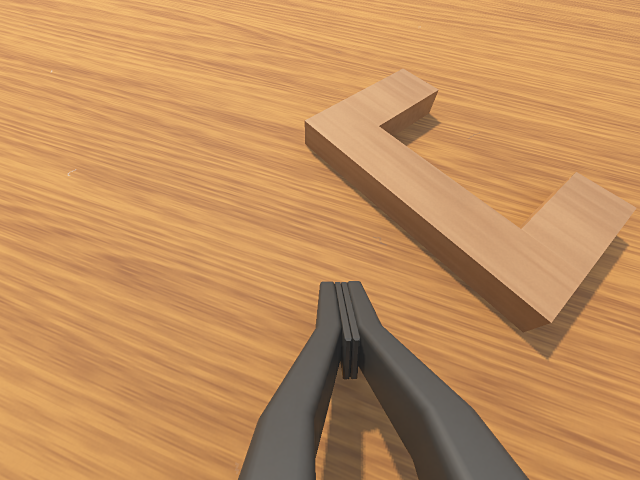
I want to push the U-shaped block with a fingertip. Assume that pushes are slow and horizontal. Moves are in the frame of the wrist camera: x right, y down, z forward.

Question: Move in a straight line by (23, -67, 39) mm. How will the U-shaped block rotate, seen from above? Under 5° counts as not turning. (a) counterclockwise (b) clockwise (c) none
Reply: b
